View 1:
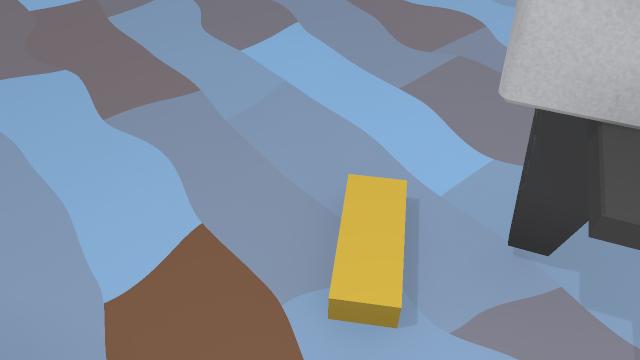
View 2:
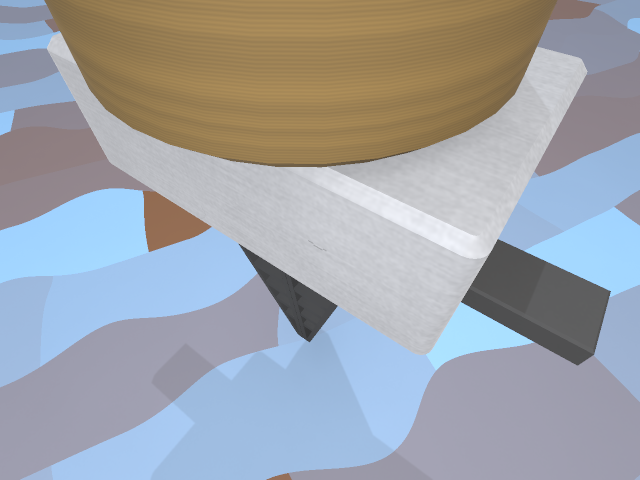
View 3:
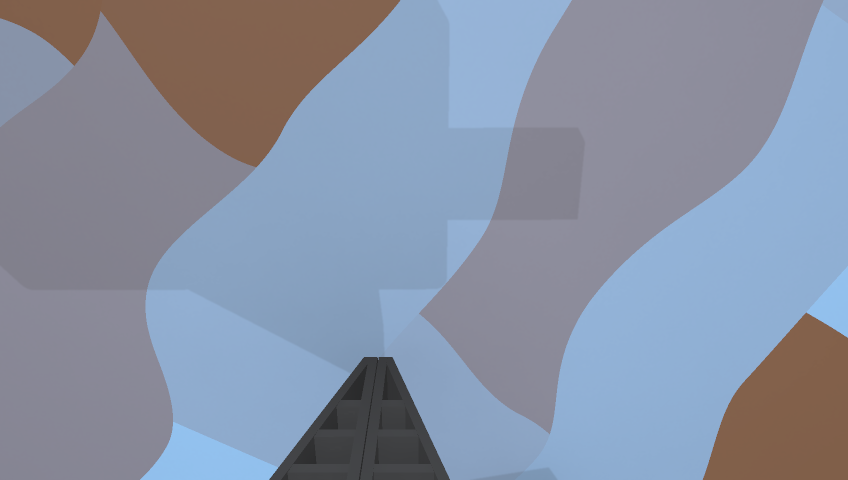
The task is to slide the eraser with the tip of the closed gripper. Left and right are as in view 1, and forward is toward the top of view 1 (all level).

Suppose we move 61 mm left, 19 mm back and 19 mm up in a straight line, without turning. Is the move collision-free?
Yes
